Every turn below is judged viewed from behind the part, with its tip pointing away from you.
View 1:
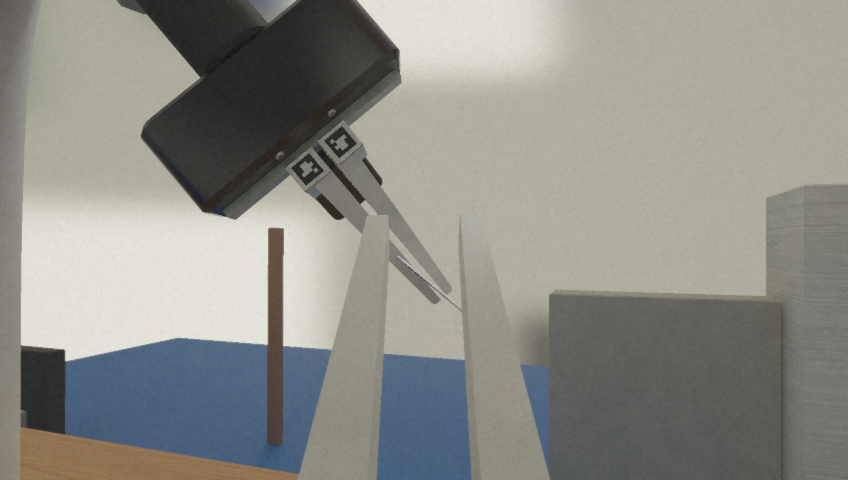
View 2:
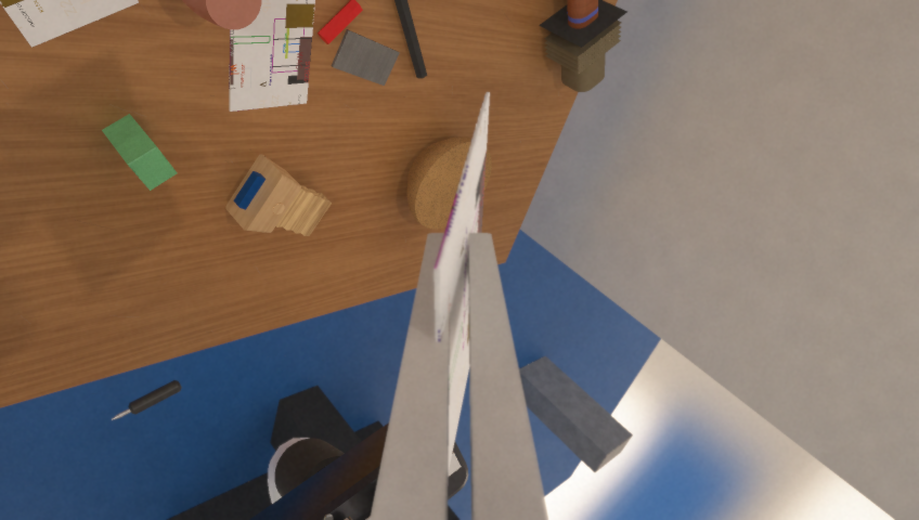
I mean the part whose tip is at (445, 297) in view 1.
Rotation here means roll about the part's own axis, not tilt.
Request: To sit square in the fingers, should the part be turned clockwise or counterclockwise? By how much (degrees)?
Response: 10.1° counterclockwise
